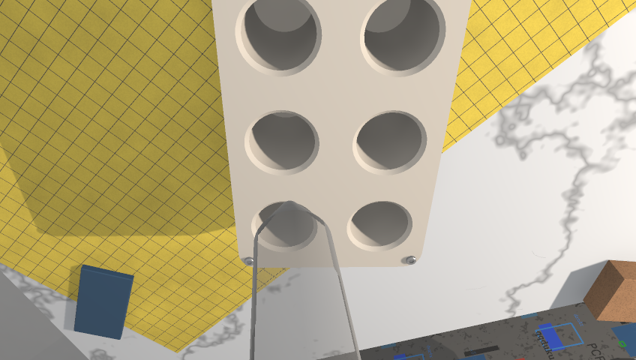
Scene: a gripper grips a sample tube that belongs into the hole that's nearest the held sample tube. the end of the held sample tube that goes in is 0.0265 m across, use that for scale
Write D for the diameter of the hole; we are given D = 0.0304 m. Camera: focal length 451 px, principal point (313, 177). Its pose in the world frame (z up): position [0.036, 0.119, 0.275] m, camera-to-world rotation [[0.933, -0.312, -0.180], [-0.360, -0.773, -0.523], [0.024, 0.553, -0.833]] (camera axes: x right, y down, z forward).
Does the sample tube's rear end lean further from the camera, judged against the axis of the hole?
No
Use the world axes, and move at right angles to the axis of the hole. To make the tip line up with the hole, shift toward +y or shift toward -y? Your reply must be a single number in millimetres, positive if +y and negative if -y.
5.1
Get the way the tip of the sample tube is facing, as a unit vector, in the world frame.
[-0.11, -0.09, -0.99]
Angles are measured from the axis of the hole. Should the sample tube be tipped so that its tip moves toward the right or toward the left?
Its tip should move toward the right.
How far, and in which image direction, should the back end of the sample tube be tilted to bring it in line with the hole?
4° to the left
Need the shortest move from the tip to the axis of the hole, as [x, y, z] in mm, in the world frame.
[-2.7, 5.1, 0.0]
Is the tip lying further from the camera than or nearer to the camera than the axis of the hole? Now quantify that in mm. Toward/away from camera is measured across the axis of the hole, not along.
3.4 mm further
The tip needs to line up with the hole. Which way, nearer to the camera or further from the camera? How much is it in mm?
3.4 mm nearer
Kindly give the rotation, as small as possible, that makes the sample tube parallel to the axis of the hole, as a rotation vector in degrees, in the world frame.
[5, -7, 0]
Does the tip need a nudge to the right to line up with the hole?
No
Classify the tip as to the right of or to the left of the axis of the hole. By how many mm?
4.6 mm right
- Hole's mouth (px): (282, 144)
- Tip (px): (289, 208)
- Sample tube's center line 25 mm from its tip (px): (293, 245)
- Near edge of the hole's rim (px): (283, 114)
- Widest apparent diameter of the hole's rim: 66 px
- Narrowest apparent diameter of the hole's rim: 58 px
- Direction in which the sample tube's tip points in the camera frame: [-0.10, -0.44, 0.89]
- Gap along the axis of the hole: 43.1 mm
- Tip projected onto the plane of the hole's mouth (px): (291, 151)
